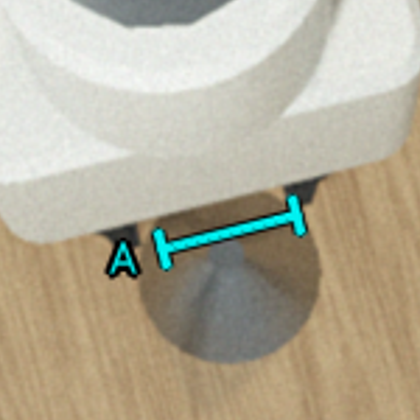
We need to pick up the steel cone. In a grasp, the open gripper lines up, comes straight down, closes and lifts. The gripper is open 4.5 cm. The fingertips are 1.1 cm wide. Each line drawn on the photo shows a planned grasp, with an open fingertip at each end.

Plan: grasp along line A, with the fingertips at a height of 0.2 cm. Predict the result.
A finger hits the steel cone on the way in.
